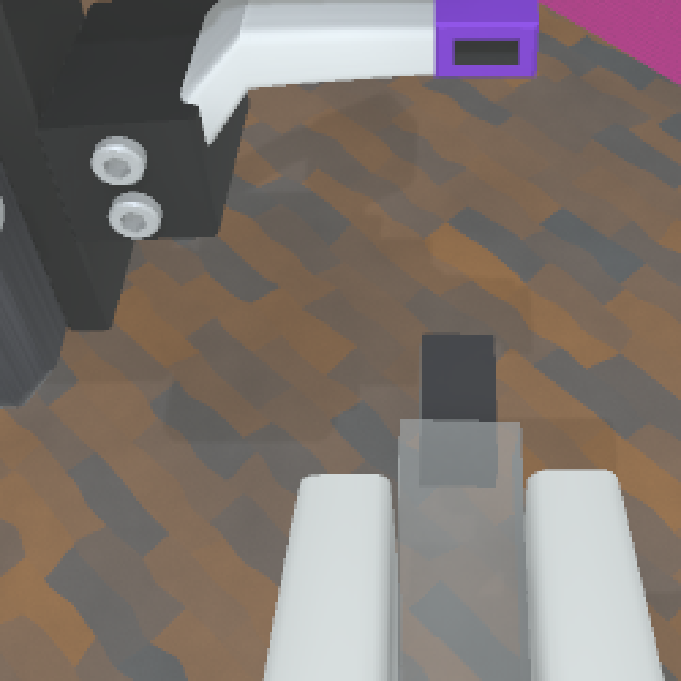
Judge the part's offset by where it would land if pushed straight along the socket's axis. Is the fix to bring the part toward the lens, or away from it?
Toward the lens, 3.8 mm.
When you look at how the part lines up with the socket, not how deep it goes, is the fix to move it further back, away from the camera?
No
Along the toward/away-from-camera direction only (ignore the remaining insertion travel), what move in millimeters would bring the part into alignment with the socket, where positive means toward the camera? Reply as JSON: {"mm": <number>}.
{"mm": 3.8}
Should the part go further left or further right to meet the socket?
right
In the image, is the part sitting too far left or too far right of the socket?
Left
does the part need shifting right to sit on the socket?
yes
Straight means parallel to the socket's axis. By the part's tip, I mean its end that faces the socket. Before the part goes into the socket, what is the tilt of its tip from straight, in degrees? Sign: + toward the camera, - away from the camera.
+3°
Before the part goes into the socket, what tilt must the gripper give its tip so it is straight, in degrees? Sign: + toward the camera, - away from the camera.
-3°
